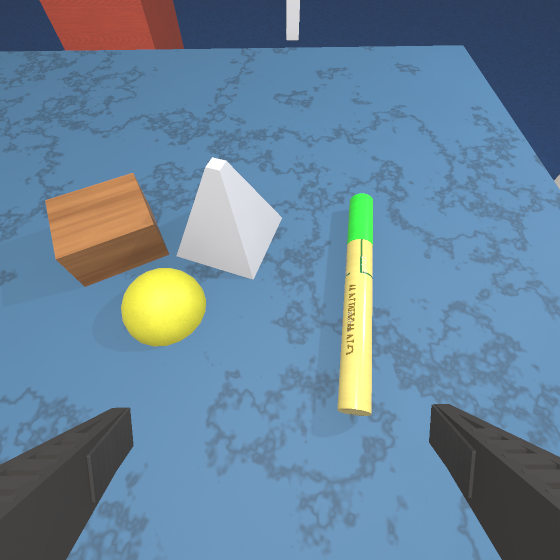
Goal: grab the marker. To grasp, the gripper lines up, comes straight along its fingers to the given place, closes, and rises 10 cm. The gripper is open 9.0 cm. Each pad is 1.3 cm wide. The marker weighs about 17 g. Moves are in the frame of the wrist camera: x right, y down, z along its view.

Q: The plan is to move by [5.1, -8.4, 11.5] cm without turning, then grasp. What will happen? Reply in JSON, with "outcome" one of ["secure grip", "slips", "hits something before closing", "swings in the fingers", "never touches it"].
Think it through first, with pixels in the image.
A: Open fingertips: [289, 220] and [424, 218]
Their height above the table: 1.1 cm
Way in: clear.
The fingers overlap it by 1.2 cm from their tips.
Width at the pads: 1.6 cm
Once gripped, the pads press on it about 10° from head-on.
Weight: about 17 g
Center of mass: [358, 286]
The pads can hold that.
Answer: {"outcome": "secure grip"}

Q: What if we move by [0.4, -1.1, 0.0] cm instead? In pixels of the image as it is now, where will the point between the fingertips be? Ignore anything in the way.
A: [295, 388]

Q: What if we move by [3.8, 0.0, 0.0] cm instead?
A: [405, 425]

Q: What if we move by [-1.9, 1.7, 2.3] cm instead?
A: [231, 442]
